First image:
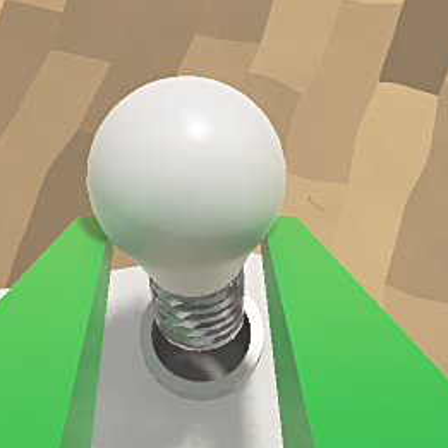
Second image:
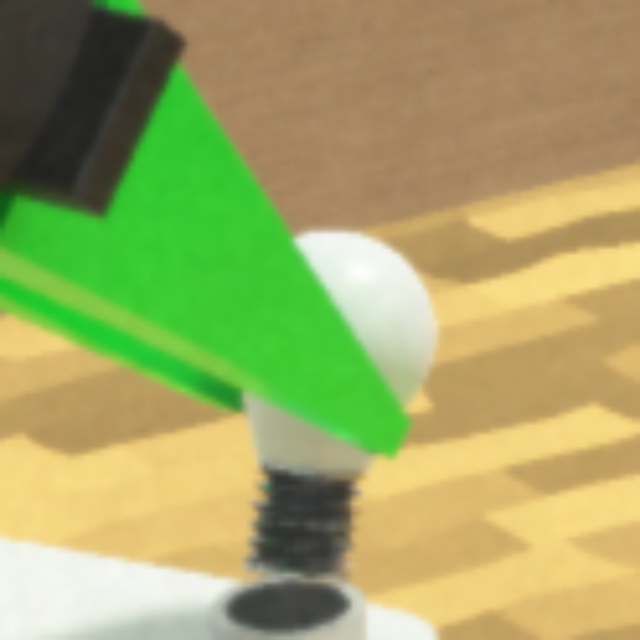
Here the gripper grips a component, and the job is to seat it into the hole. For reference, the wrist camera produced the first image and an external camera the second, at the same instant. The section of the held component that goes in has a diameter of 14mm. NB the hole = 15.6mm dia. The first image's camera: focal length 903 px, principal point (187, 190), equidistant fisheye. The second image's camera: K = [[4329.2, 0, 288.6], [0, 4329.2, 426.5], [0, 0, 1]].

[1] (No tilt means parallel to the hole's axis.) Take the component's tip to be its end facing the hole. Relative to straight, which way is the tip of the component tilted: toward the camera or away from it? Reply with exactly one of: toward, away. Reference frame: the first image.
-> toward

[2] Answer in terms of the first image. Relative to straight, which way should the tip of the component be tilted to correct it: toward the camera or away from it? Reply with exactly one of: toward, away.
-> away

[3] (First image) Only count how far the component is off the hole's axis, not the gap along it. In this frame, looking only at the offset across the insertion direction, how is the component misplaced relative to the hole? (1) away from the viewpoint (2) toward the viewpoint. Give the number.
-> 1

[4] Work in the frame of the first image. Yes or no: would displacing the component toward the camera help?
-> Yes
